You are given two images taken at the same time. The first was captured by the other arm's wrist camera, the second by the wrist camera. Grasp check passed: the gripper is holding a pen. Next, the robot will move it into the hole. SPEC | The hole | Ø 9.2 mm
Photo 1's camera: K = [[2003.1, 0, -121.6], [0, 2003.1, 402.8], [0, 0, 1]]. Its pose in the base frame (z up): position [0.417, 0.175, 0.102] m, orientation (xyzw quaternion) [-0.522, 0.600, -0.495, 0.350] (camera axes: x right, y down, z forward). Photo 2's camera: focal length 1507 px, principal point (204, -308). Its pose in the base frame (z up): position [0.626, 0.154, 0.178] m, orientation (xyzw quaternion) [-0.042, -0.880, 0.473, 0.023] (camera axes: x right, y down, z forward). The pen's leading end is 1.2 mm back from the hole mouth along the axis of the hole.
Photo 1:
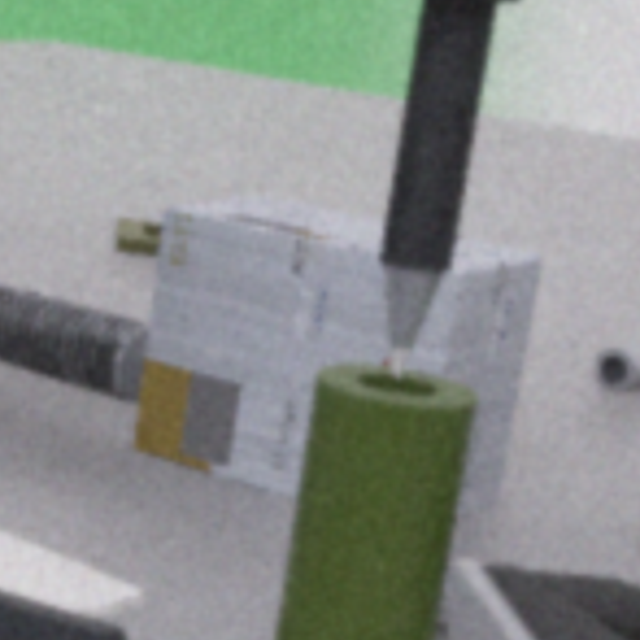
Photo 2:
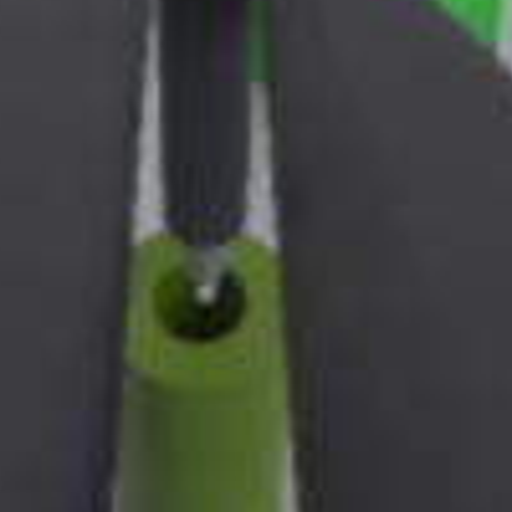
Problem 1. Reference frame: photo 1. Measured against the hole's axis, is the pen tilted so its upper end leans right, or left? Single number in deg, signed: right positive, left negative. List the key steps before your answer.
Leading end at (396, 374)
30 mm back along its center line: (441, 108)
If it were straight, that would be at (441, 108)
The difference has a component of 0.0 px right
At about 9.51 px/mm, that's 0.0 / 9.51 = 0.0 mm
Its upper end leans asin(0.0 / 30) = 0° that way
Answer: 0
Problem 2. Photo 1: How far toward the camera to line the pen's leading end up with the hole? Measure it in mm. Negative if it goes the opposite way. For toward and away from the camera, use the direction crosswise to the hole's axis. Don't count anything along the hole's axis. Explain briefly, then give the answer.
Photo 1: leading end at (396, 374), hole at (396, 384)
Photo 2: leading end at (204, 297), hole at (200, 301)
Let g be the gap along the axis, d the offset away from photo 1's camera, and s the offset to the right in photo 1
s ≈ -0.3 mm
In photo 1 it looks 1.1 mm out along the axis: 0.97 g + 0.22 d = 1.1
In photo 2 it looks 0.4 mm across the axis (right is positive): -0.92 d + 0.39 s = 0.4
Solving: g = 1.3 mm, d = -0.6 mm
Answer: -0.6
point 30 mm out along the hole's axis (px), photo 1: (442, 119)
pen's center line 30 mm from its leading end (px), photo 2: (204, 78)
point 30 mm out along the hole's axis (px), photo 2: (199, 84)
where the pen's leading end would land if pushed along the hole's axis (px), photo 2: (204, 305)
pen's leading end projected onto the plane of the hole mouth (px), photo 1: (394, 385)
